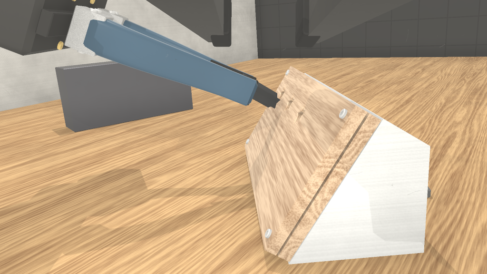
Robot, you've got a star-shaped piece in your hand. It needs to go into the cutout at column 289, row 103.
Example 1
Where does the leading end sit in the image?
(274, 101)
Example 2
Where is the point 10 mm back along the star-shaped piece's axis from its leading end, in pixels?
(264, 95)
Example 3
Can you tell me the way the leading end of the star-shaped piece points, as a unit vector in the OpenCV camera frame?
[0.72, 0.33, 0.60]
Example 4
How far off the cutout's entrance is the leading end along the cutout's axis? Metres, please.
0.006 m
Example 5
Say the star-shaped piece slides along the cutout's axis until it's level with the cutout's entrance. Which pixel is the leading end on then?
(282, 105)
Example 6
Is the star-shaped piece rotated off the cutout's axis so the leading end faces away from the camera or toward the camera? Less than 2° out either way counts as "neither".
away
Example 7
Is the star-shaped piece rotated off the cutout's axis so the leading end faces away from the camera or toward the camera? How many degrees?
27° away
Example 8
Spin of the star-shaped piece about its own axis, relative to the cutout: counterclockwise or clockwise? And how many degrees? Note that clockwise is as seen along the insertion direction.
Unclear from this view: somewhere between 23° clockwise and 5° counterclockwise. I'd look again from closer, or from another side.
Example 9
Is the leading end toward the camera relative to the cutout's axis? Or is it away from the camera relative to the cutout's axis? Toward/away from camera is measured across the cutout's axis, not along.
away
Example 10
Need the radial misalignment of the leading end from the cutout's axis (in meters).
0.015
